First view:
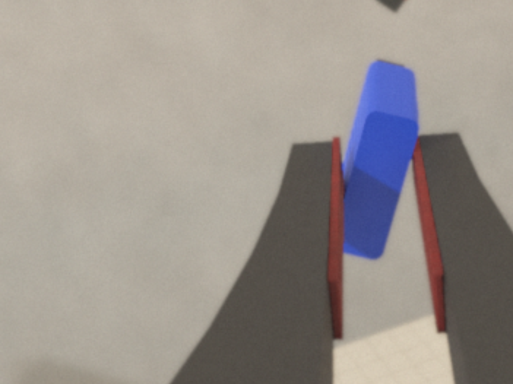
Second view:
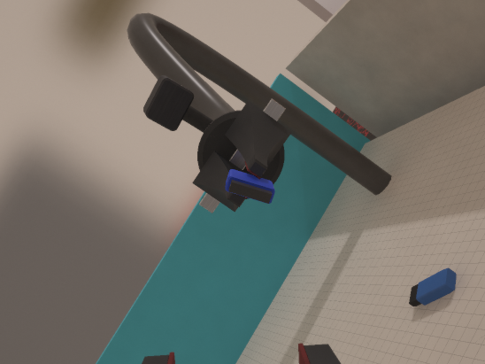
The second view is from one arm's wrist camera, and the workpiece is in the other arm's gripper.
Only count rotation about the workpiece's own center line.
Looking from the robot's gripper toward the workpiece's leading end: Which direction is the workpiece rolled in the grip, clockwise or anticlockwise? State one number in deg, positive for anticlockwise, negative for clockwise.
-17.9

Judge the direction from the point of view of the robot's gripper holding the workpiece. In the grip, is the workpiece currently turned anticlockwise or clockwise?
Clockwise

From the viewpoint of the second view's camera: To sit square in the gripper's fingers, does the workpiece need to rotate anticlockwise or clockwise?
Clockwise
